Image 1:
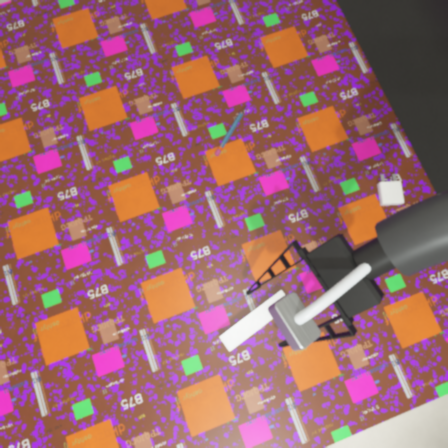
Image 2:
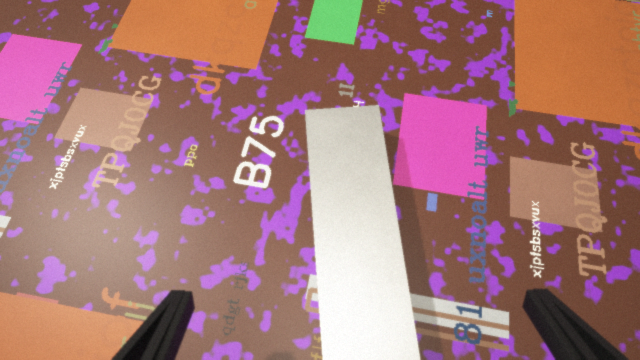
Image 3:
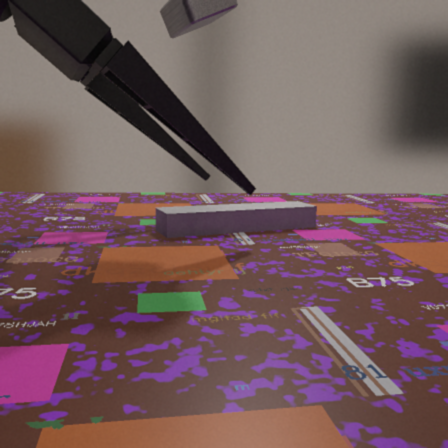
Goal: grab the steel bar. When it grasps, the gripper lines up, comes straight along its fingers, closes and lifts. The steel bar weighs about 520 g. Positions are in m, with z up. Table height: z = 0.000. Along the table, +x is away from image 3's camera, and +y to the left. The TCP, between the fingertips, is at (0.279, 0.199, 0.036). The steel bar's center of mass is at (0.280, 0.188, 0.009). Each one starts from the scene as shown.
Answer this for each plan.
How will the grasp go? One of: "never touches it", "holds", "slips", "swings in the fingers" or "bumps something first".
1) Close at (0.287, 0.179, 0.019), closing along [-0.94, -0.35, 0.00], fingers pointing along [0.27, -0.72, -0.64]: holds
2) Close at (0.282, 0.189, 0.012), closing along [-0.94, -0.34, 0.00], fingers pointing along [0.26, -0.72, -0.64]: holds
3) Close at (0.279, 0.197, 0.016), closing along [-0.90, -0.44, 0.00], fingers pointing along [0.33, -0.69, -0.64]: holds
